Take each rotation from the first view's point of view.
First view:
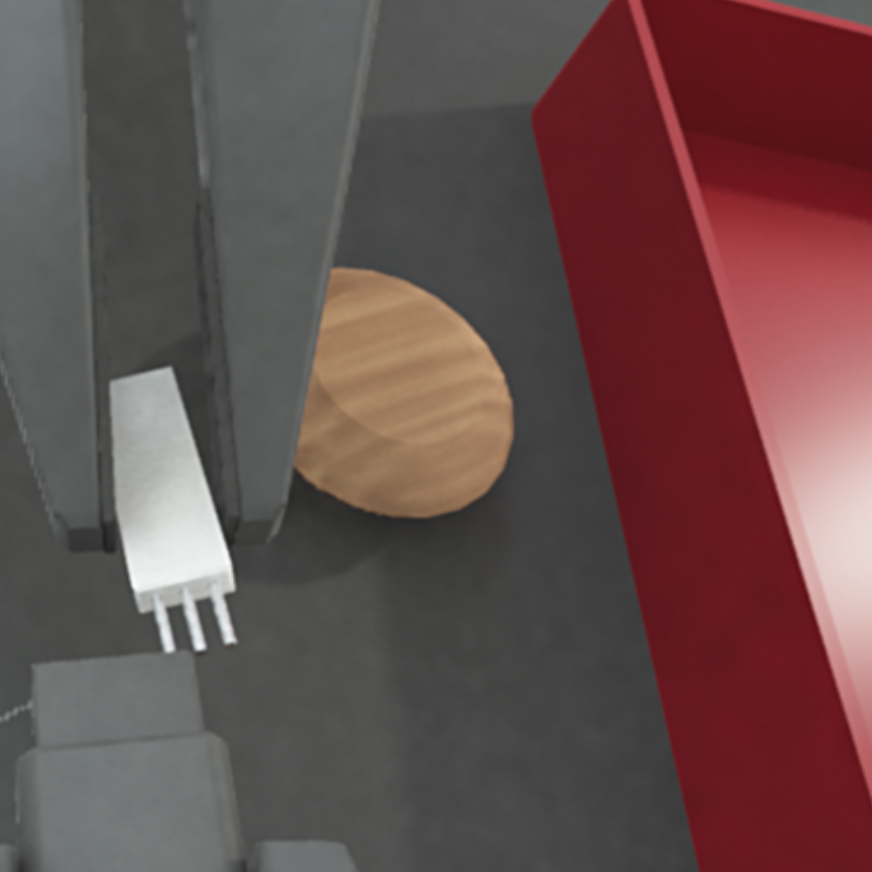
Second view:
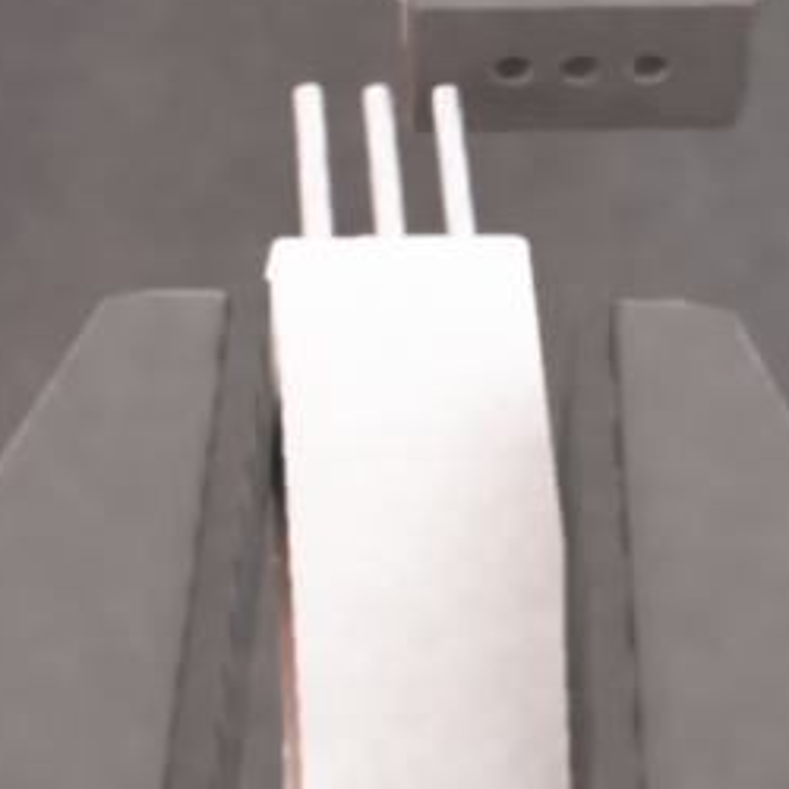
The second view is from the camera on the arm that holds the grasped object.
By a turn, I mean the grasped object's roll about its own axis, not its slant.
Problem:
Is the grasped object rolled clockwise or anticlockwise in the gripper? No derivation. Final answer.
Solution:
anticlockwise
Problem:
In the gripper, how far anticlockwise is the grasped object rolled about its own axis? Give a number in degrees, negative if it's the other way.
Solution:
9
